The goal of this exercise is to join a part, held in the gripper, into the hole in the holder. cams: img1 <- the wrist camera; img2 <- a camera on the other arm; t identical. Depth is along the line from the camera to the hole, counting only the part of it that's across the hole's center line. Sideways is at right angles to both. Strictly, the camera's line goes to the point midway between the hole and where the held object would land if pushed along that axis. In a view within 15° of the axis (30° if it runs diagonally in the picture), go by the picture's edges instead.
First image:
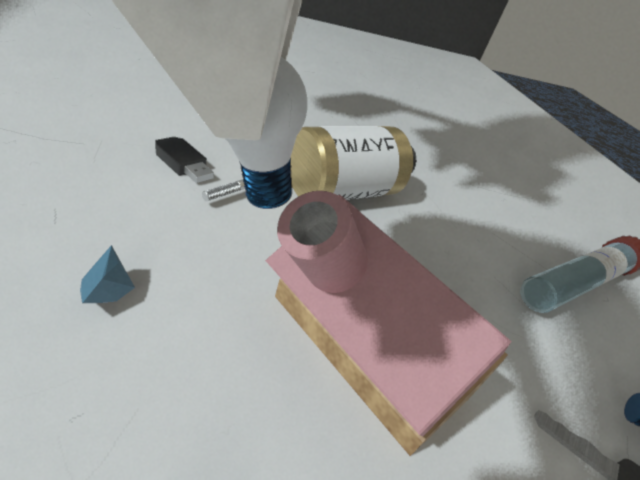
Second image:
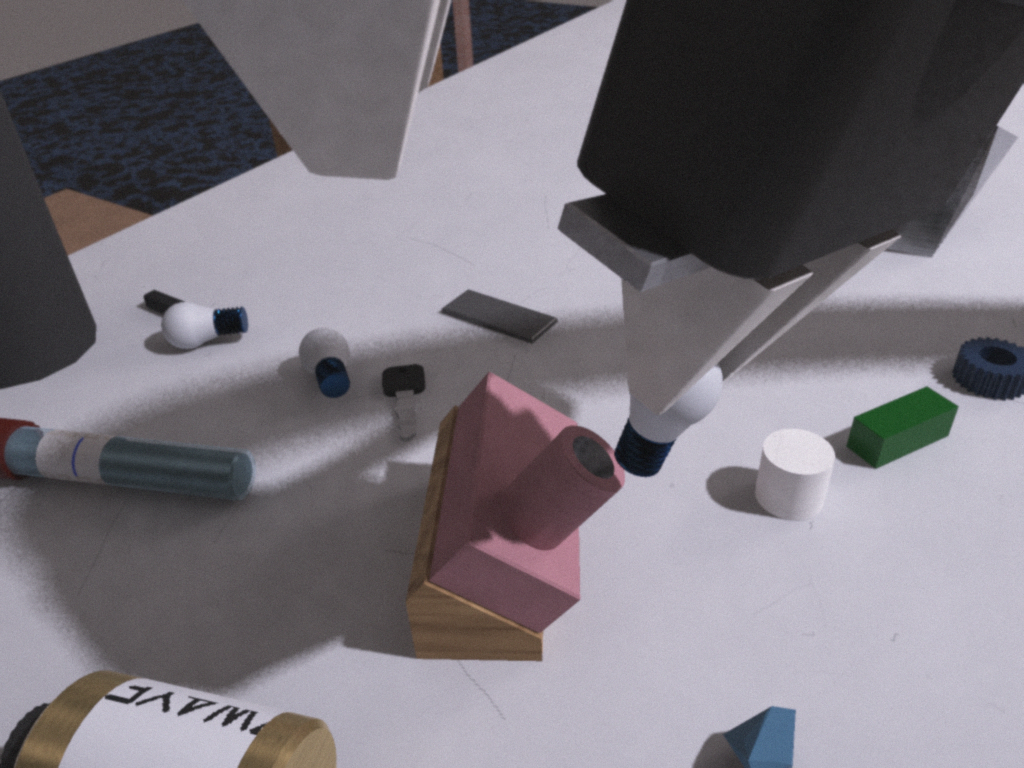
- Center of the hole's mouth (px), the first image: (313, 223)
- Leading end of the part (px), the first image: (269, 194)
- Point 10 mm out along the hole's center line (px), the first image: (303, 206)
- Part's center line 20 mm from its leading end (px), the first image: (262, 135)
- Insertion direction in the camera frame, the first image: [0.25, 0.44, 0.86]
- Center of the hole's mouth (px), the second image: (593, 457)
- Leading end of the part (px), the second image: (637, 459)
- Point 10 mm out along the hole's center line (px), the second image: (615, 436)
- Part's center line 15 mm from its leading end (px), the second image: (655, 421)
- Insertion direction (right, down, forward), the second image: [-0.57, 0.64, 0.52]
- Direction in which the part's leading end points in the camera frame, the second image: [-0.23, 0.74, 0.63]
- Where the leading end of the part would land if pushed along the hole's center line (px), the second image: (607, 486)
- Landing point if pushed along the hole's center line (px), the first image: (284, 215)
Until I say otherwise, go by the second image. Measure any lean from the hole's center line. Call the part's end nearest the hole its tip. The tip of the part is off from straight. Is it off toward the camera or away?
away
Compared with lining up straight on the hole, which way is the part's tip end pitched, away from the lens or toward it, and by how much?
Away from the lens, 13°
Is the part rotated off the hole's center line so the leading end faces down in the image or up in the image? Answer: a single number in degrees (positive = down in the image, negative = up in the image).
+17
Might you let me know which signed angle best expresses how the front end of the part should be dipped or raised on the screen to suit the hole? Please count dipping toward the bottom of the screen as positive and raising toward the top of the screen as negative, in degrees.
-17°
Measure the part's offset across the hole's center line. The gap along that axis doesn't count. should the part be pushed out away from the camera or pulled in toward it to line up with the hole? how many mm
pushed out away from the camera, 6 mm
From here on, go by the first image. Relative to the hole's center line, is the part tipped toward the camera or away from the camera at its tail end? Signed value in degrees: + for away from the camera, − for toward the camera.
+7
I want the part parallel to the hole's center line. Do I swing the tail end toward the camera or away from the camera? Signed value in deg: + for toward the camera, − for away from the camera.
+7
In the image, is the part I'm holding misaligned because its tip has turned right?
No
